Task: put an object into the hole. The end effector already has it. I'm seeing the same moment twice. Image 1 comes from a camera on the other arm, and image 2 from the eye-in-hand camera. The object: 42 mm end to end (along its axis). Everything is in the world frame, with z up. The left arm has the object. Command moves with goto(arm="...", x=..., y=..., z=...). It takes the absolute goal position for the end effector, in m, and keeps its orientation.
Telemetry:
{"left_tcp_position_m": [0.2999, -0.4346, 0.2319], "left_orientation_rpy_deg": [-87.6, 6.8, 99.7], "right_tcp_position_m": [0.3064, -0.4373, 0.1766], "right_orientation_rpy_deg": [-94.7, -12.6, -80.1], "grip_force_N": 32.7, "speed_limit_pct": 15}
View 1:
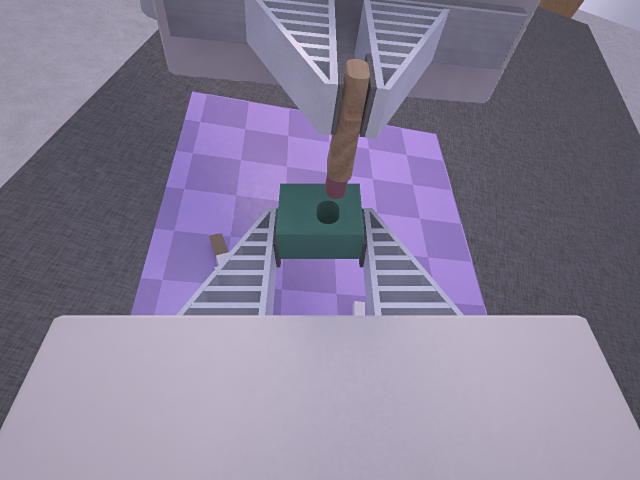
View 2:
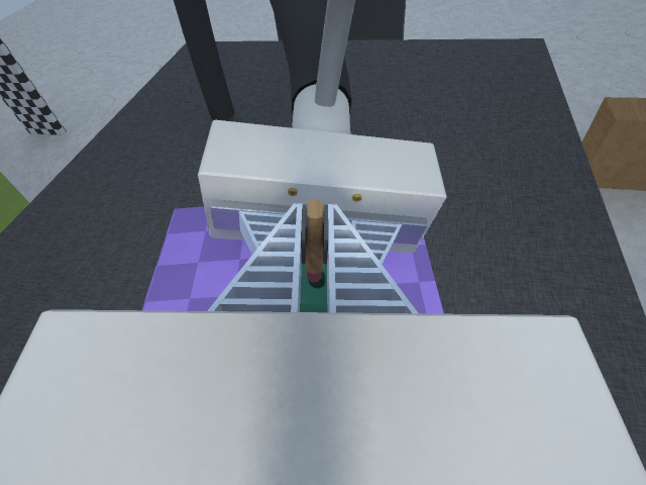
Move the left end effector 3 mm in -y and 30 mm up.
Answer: goto(arm="left", x=0.2999, y=-0.4376, z=0.2619)
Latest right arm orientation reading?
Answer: [-94.7, -12.6, -80.1]
